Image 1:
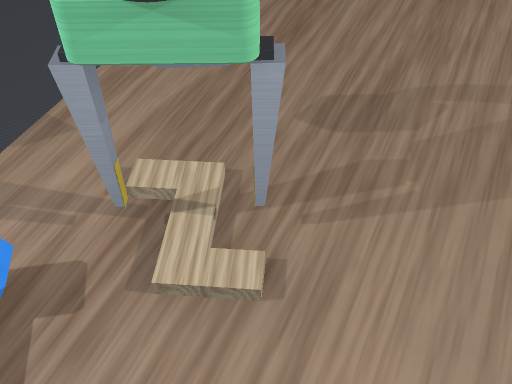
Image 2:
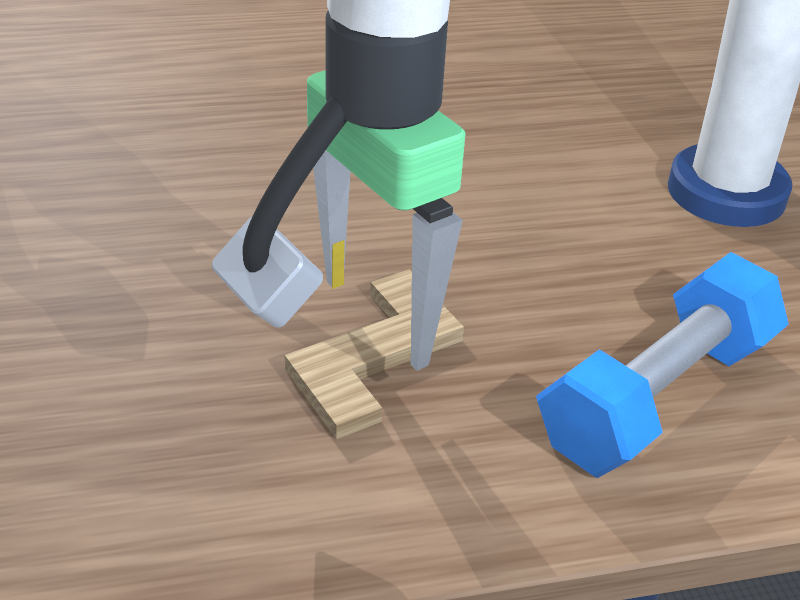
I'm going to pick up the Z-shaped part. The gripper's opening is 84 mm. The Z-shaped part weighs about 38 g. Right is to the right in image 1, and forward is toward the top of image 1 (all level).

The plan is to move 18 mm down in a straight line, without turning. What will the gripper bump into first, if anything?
Nothing
